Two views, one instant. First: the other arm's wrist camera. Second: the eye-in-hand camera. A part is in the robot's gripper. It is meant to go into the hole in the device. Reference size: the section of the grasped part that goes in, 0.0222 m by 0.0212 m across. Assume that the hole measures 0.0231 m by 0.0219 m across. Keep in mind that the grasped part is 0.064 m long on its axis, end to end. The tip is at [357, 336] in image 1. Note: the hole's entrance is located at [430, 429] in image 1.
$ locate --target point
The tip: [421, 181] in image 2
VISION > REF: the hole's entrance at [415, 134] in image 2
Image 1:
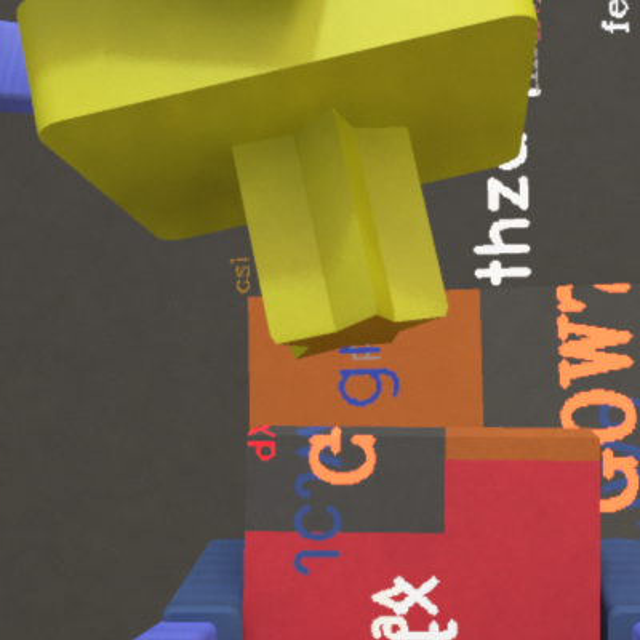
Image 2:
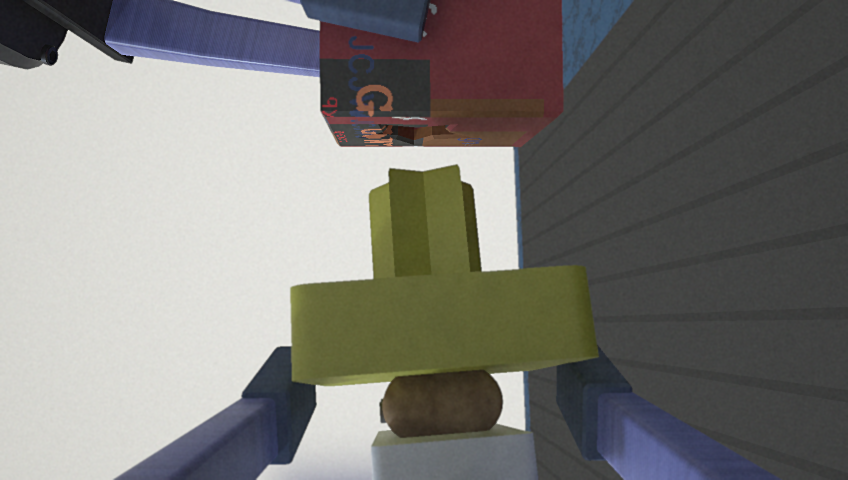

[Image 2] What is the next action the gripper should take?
Tilt the part's back end 4 degrees left and 13 degrees to the far side, pivoting on its tip. Shift the part 1.1 mm left and 9.1 mm to the far side. Then push it straight in.
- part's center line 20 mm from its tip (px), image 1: [324, 183]
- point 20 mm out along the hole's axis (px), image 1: [432, 266]
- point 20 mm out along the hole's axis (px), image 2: [416, 225]
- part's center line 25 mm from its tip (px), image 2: [431, 302]
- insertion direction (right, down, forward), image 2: [-0.01, -1.00, 0.02]
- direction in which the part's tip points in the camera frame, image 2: [-0.08, -0.97, 0.24]
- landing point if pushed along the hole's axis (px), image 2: [421, 125]
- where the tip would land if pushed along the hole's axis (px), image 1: [356, 428]

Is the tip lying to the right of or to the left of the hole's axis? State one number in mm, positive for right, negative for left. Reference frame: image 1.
-9.1
